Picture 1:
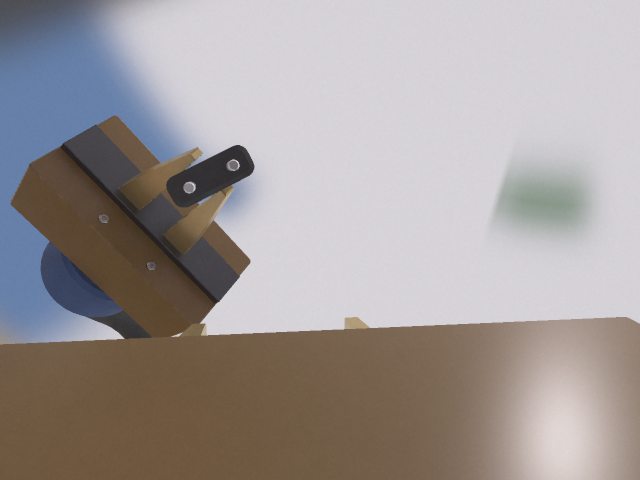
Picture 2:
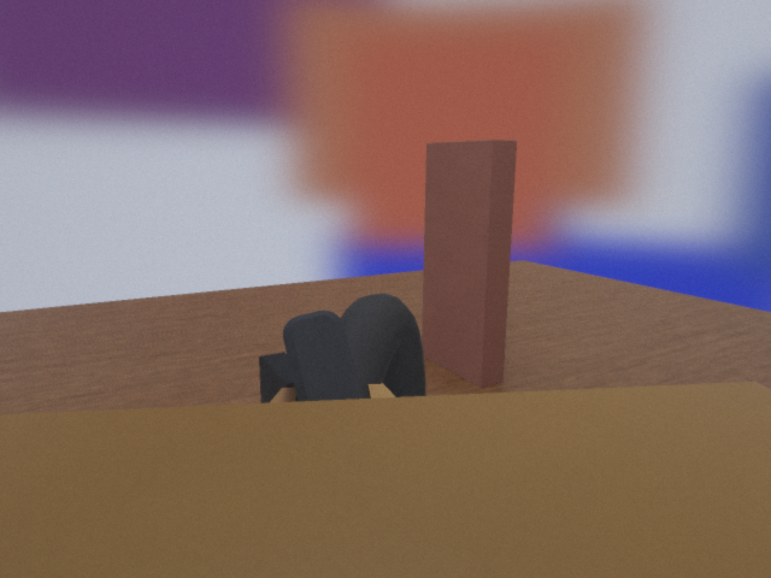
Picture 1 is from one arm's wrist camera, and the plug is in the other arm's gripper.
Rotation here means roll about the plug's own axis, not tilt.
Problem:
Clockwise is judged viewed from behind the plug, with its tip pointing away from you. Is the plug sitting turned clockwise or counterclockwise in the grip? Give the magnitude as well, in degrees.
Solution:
counterclockwise, 13 deg
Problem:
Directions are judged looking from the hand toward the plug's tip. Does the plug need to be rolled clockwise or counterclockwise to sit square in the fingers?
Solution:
clockwise
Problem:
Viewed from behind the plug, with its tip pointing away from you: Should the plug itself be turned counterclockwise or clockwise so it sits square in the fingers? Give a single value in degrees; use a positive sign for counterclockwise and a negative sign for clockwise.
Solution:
-13
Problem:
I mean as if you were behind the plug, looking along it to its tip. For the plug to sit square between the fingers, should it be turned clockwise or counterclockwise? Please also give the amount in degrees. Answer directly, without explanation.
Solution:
clockwise, 13 deg
